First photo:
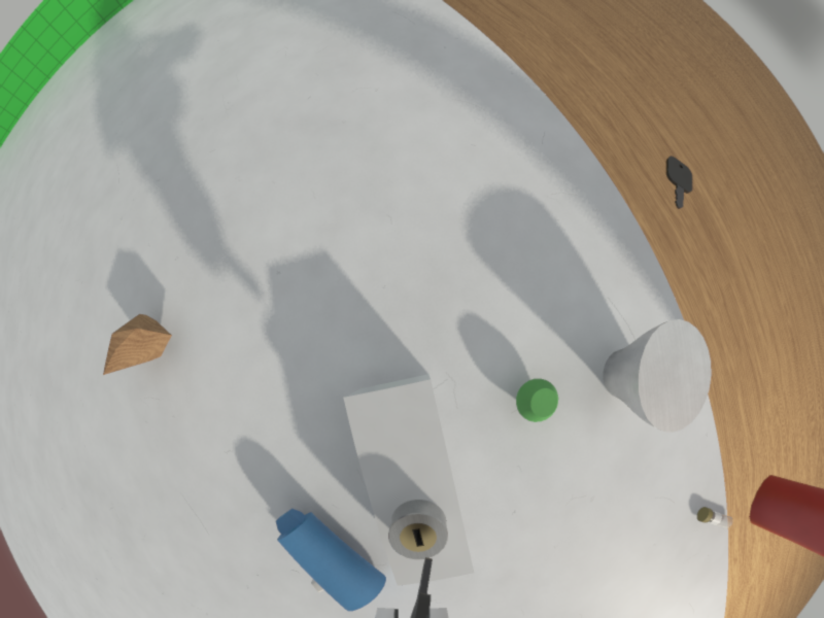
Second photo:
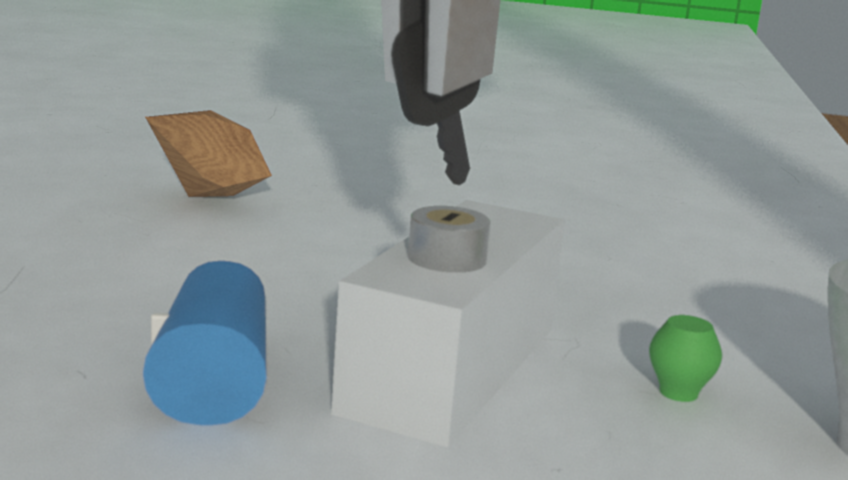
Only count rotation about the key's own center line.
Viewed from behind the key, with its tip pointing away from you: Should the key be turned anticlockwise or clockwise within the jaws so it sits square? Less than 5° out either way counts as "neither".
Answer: Anticlockwise

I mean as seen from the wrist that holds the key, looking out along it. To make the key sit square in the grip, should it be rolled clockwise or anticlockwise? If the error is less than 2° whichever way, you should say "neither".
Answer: Anticlockwise
